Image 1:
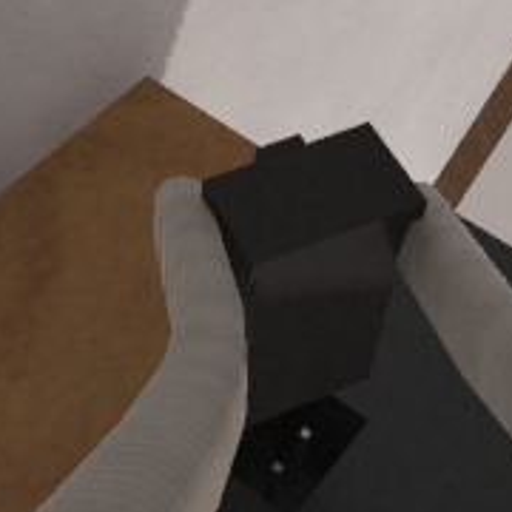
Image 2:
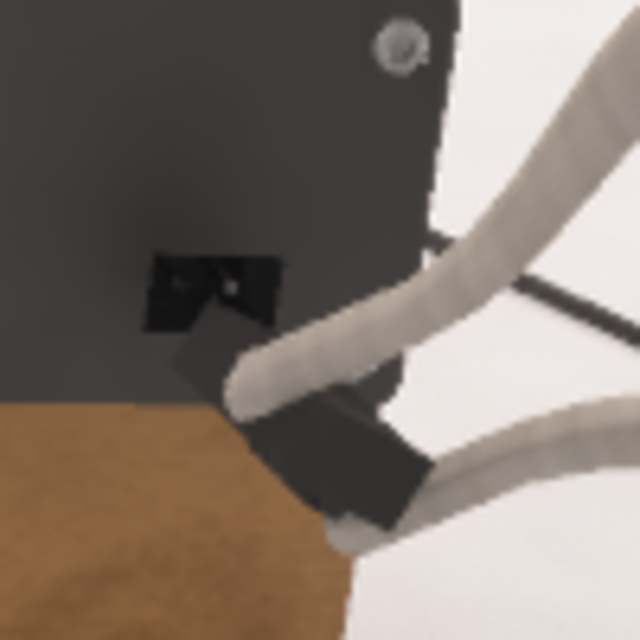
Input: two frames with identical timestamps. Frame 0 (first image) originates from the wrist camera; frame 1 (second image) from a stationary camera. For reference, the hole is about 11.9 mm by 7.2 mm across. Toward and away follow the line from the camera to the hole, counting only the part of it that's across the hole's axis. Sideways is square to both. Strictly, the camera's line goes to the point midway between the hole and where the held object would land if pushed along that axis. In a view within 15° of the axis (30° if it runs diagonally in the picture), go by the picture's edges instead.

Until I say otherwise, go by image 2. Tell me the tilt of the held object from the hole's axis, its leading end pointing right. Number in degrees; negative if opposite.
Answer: -6
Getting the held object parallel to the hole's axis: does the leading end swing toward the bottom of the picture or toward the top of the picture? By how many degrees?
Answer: 1° down
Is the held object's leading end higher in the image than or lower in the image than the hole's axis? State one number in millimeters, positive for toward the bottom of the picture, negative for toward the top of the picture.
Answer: 2
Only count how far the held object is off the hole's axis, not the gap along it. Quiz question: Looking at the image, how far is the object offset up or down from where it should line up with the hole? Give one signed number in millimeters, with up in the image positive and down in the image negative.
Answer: -2 mm
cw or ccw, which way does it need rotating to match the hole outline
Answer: ccw
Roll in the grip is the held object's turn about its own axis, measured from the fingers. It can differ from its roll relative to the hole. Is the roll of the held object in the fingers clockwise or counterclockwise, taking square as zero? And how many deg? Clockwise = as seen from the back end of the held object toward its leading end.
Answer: 21° counterclockwise
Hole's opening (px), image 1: (294,440)
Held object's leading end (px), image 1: (283,368)
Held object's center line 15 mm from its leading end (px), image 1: (300,267)
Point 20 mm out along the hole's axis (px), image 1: (333,299)
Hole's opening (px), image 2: (213,294)
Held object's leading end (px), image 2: (239,356)
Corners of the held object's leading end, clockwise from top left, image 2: (209,296), (310,350), (268,416), (167,363)
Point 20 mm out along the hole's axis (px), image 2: (283,382)
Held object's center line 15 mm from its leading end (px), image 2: (309,424)
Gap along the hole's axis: 8 mm
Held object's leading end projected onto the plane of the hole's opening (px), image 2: (210,320)
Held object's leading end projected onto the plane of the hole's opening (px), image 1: (270,423)
